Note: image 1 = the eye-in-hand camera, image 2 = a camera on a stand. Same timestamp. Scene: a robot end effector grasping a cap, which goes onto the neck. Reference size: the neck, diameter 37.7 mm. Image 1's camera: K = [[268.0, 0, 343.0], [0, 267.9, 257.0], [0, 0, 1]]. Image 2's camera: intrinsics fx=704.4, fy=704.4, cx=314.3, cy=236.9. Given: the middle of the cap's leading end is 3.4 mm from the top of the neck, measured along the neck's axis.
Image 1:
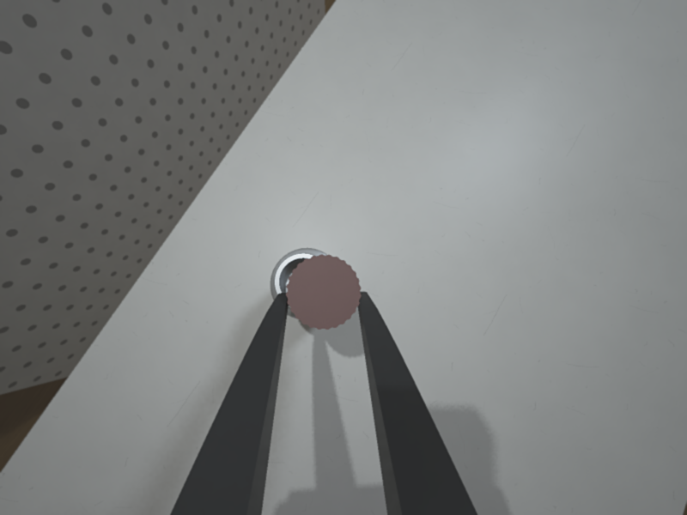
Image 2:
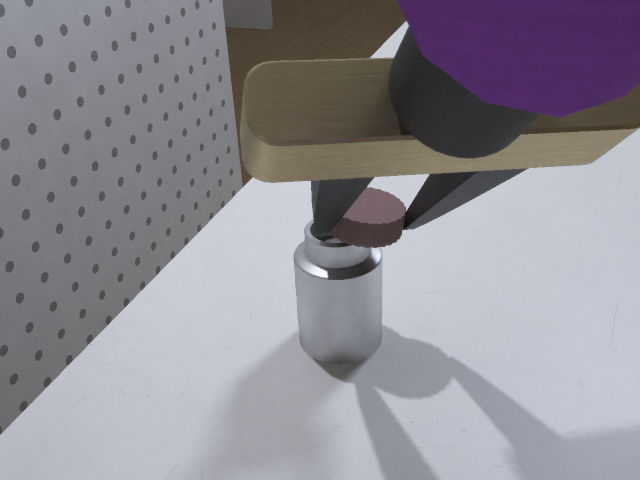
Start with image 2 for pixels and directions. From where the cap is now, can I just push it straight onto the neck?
Not yet. Swing the cap's back end 8 deg to the left, pivoting on its leading end. Move the cap 0.0146 m to the left and 0.0049 m further from the camera. Then guide it straight on.

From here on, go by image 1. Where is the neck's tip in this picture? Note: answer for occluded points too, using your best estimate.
[302, 280]

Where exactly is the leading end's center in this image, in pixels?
[322, 292]

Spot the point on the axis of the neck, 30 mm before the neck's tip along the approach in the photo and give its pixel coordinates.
[294, 275]

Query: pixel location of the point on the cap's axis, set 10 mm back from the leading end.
[323, 291]

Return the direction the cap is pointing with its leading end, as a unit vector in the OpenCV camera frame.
[-0.15, 0.17, 0.97]

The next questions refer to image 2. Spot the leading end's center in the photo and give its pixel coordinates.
[362, 227]

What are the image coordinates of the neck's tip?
[337, 228]

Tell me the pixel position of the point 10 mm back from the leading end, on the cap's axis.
[365, 211]

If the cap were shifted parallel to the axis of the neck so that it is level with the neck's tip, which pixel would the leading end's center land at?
[363, 232]

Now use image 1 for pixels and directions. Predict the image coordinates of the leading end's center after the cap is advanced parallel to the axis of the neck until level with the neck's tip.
[322, 292]
